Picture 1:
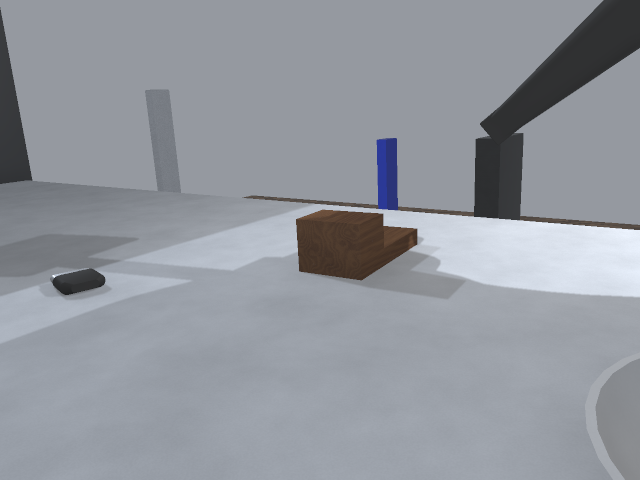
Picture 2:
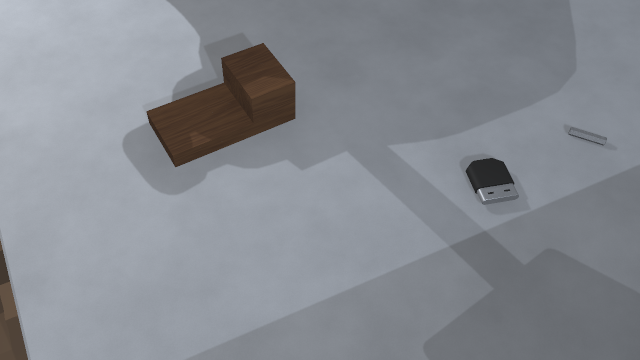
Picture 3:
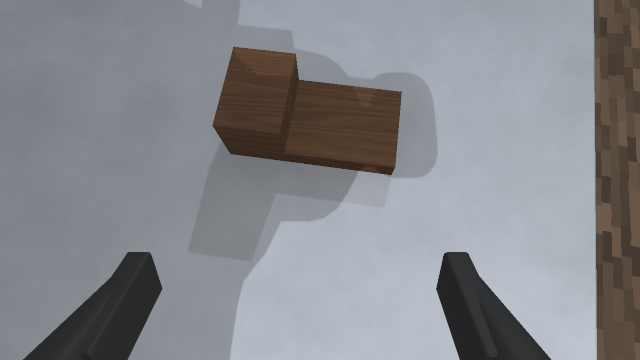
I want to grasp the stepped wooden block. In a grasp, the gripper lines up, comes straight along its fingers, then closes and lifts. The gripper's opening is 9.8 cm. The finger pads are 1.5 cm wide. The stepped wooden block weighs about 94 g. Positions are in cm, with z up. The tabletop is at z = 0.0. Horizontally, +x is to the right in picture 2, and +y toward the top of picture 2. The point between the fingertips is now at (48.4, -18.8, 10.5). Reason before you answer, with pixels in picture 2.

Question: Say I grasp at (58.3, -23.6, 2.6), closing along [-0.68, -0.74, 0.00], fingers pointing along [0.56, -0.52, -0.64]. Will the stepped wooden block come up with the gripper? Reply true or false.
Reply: Open fingertips: (219, 98) and (301, 44)
Their height above the table: 2.6 cm
Way in: clear.
The fingers overlap it by 2.7 cm from their tips.
Width at the pads: 4.5 cm
Once gripped, the pads press on it about 10° from head-on.
Weight: about 94 g
Center of mass: (236, 101)
The pads can hold that.
Answer: true
